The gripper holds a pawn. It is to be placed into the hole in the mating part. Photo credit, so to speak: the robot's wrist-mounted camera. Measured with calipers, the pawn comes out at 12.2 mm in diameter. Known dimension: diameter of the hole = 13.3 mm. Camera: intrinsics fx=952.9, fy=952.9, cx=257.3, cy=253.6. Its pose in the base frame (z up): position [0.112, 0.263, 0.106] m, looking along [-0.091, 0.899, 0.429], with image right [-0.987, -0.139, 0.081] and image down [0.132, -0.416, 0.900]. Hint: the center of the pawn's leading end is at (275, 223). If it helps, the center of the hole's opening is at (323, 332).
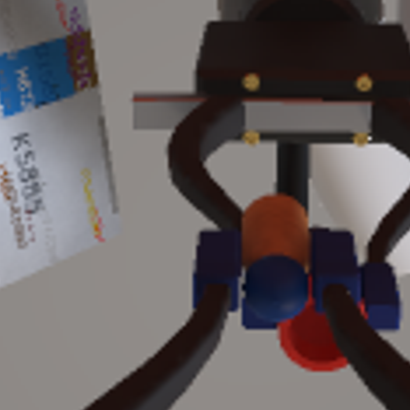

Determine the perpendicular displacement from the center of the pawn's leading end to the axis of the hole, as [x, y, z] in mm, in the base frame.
[-7.3, -2.8, 23.9]
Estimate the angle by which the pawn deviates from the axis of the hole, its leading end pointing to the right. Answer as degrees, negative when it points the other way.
0
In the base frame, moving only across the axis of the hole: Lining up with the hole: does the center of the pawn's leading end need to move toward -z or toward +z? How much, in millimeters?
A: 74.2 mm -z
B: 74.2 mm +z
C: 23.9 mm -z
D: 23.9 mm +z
D
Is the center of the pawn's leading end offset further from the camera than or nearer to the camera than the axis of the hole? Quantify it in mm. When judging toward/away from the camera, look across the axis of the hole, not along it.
Nearer, 23.9 mm
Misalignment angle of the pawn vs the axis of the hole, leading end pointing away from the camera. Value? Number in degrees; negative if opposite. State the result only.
-6
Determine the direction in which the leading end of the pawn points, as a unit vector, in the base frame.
[-0.15, 0.99, -0.04]
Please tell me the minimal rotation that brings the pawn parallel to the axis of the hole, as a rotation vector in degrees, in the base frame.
[6, 1, 0]
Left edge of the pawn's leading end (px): (244, 224)
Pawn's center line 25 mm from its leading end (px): (276, 291)
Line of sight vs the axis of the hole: 26 deg
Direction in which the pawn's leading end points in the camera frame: [0.01, -0.47, 0.88]
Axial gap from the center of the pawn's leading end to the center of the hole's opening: 2.4 mm
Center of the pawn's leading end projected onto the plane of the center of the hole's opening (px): (275, 218)
